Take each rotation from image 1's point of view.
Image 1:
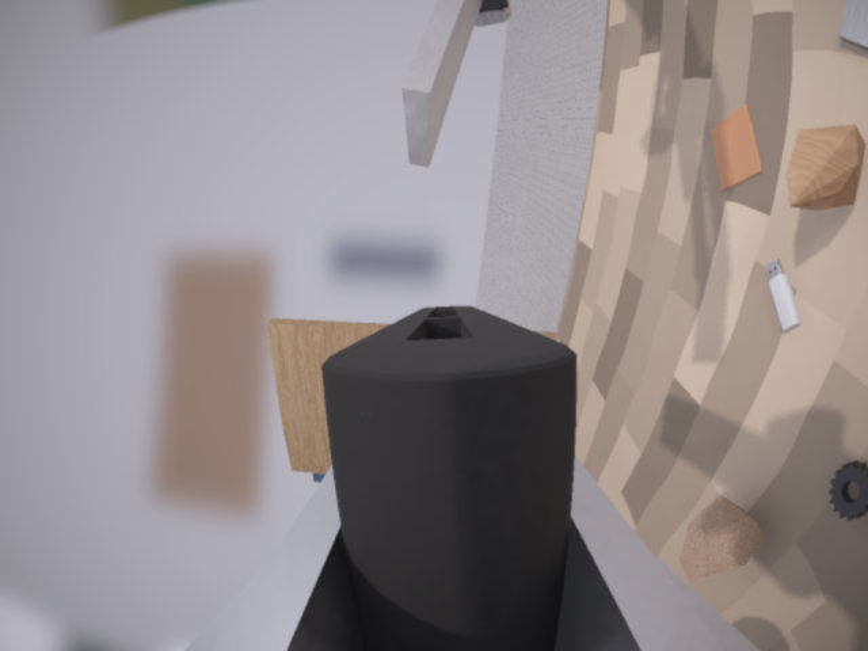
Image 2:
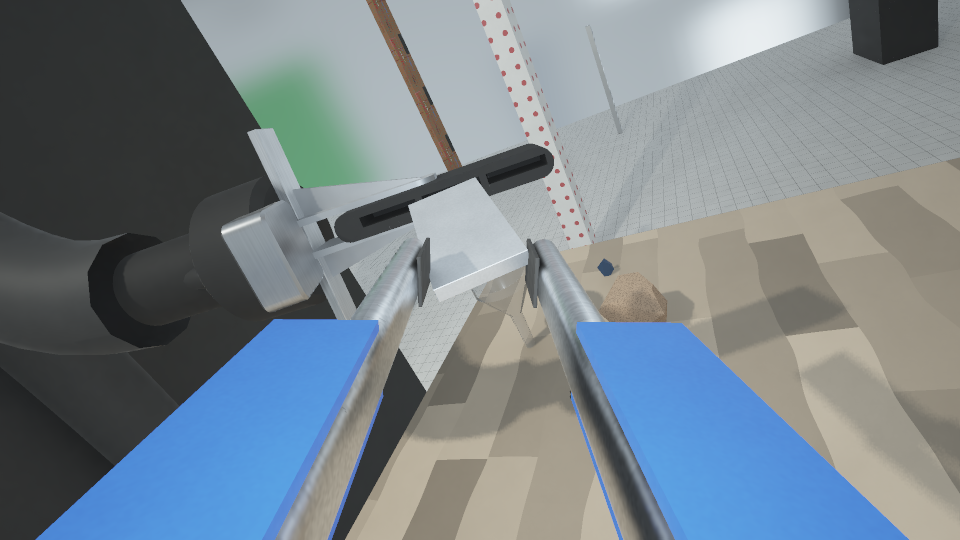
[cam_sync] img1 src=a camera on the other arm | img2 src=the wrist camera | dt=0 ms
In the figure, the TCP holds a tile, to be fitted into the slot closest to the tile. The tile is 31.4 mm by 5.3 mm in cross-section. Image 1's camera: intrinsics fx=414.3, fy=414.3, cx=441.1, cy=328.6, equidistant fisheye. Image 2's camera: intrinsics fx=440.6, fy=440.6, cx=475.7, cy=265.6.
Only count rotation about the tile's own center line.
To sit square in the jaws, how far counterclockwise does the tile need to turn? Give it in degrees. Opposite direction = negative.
19
